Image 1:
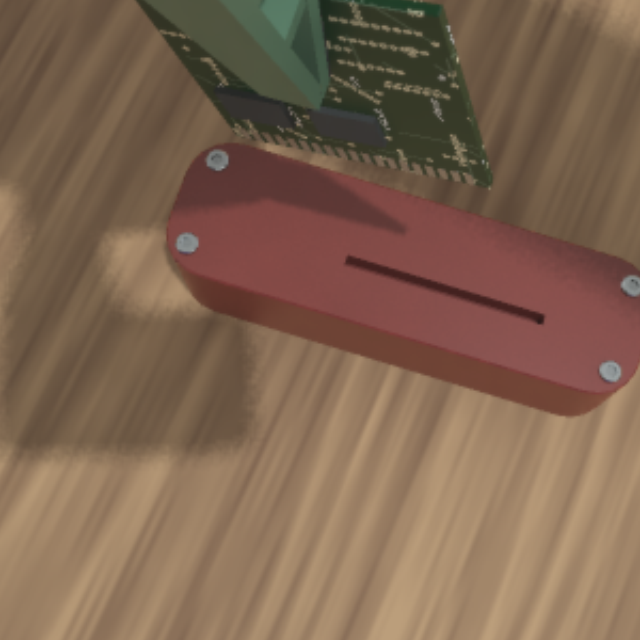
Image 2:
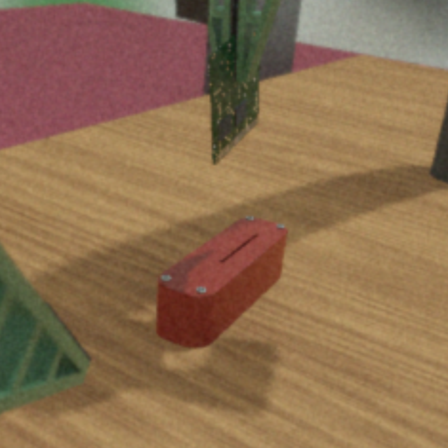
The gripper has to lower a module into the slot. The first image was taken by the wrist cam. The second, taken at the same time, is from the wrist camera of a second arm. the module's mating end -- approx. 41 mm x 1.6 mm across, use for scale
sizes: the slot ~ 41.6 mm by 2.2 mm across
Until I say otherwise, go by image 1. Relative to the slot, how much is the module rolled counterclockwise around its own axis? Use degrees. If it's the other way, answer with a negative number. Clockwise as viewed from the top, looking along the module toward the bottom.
0

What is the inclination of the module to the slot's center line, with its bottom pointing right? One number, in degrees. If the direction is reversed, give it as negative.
14

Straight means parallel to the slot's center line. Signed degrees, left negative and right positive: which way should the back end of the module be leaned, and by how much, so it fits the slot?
+14°

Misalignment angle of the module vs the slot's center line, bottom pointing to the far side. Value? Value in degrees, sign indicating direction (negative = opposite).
-1

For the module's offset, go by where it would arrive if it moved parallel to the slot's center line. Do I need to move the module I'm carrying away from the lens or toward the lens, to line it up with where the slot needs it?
I need to move it toward the lens.

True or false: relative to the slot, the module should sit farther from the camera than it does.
False
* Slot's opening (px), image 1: [444, 289]
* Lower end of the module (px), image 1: [362, 157]
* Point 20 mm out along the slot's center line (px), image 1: [454, 261]
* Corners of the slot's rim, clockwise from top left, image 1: [347, 254], [545, 314], [542, 325], [344, 265]
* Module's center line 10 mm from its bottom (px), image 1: [346, 128]
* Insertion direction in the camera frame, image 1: [-0.07, 0.24, 0.97]
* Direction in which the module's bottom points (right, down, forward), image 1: [0.17, 0.29, 0.94]
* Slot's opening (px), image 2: [240, 247]
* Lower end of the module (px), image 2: [236, 142]
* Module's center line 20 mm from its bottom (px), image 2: [236, 100]
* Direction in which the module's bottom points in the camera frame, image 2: [0.03, 0.70, 0.71]
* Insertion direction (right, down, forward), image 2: [-0.07, 0.84, 0.53]
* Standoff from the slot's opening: 58.6 mm
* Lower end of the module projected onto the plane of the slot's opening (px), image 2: [225, 260]
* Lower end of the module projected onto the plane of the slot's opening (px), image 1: [357, 267]
